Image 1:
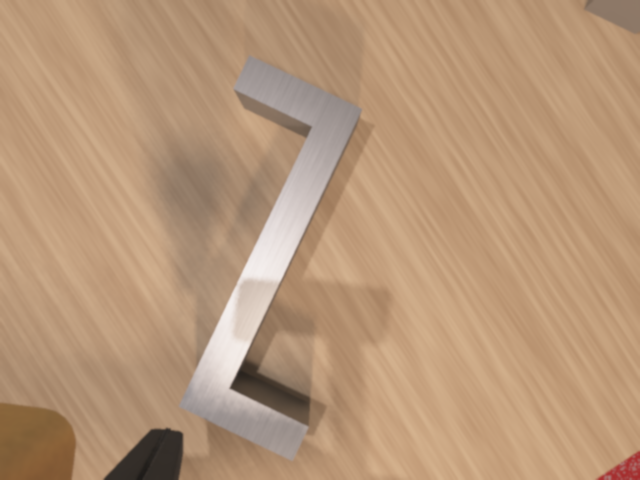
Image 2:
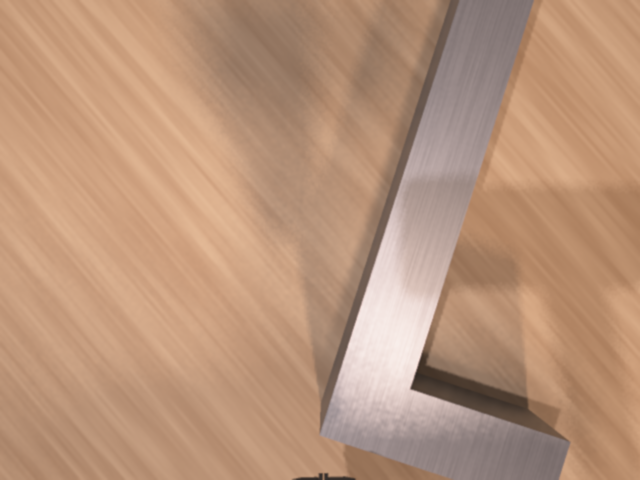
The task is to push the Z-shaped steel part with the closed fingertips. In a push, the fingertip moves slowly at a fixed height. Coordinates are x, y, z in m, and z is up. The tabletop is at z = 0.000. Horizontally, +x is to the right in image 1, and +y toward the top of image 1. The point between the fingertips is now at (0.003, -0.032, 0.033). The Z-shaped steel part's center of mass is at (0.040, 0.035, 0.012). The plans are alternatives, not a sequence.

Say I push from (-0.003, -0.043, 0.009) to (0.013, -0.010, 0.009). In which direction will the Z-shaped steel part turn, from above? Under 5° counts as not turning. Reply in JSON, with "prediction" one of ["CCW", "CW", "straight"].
{"prediction": "straight"}

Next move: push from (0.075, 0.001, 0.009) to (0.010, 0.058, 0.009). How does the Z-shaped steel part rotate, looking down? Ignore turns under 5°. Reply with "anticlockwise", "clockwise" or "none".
clockwise

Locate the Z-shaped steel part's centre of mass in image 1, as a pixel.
(274, 256)

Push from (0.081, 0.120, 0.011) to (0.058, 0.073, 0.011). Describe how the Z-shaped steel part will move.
It slides along with almost no turn.

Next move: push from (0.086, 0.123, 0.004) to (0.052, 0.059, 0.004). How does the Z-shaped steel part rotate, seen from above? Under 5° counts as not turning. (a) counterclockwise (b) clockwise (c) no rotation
c

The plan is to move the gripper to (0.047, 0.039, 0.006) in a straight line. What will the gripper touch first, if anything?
The Z-shaped steel part

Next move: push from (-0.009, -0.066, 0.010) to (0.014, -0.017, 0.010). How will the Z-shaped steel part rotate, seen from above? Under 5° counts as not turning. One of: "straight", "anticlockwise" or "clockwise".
straight

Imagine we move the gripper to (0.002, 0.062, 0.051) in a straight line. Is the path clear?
Yes

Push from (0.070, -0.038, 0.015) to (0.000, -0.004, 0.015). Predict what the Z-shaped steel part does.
It slides, and turns clockwise by about 30° (seen from above).

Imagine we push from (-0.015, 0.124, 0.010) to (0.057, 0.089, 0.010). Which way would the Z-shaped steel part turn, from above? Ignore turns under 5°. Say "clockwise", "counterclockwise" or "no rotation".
clockwise

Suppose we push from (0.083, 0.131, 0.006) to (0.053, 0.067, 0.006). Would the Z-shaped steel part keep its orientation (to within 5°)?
Yes.

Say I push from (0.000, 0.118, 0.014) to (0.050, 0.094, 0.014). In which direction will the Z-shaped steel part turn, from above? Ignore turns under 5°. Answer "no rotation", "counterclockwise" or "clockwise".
clockwise

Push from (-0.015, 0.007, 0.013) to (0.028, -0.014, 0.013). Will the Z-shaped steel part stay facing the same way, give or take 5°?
No

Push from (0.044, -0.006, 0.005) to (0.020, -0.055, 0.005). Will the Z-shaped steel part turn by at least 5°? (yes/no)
yes

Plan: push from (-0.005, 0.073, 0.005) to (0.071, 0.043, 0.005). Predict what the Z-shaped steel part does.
It slides, and turns clockwise by about 30° (seen from above).
